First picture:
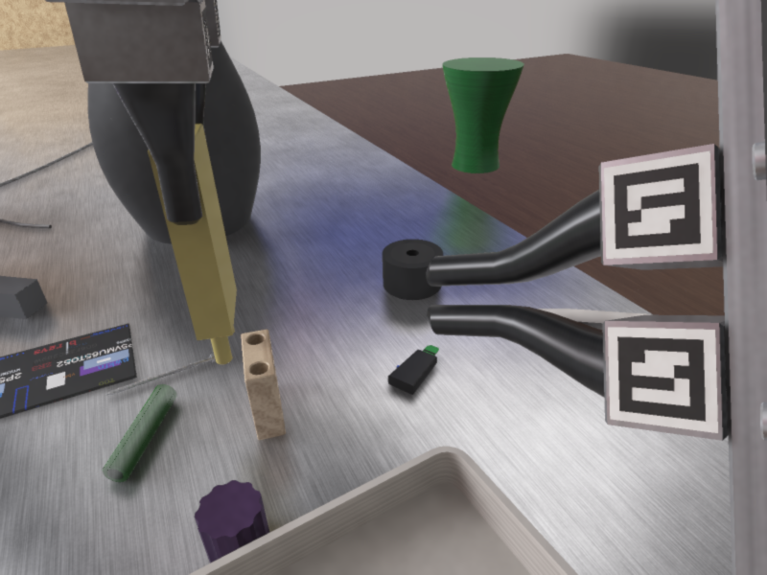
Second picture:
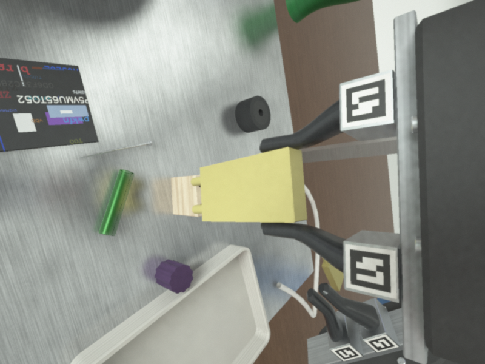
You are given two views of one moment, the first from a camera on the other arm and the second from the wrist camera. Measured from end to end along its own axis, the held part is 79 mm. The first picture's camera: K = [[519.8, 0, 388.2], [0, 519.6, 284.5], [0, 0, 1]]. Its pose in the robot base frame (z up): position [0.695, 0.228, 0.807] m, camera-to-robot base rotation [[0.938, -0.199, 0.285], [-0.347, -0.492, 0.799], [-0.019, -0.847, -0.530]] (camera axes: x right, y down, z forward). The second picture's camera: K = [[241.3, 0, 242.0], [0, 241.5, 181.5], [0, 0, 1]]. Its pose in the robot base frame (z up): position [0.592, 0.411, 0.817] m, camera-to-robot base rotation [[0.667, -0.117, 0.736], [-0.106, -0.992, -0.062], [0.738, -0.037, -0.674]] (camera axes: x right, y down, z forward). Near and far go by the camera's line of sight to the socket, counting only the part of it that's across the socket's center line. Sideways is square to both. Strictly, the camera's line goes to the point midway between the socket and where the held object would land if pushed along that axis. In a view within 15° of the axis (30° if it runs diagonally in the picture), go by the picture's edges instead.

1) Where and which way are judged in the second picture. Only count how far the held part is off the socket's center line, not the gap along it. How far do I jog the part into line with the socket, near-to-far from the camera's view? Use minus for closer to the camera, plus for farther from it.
+11 mm
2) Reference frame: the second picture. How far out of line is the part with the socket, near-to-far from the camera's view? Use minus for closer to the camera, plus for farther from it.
-11 mm
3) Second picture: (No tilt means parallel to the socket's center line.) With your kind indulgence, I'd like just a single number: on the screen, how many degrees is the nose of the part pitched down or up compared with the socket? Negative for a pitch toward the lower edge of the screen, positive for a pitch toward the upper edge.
-4°
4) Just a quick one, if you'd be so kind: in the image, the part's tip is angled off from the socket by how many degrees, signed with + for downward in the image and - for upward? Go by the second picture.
+4°
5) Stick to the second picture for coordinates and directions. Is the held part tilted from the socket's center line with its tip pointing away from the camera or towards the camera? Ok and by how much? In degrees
0°
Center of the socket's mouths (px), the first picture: (257,352)
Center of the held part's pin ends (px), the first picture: (226,346)
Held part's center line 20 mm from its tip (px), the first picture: (215,301)
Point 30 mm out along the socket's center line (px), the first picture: (244,287)
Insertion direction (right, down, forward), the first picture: [0.02, 0.85, 0.53]
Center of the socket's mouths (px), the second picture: (202,195)
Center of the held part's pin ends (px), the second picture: (194,195)
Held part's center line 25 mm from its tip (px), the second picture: (219,193)
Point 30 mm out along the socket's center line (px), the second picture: (232,195)
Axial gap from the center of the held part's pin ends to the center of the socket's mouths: 5 mm
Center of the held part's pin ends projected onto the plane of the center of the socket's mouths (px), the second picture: (190,195)
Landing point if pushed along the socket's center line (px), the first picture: (228,356)
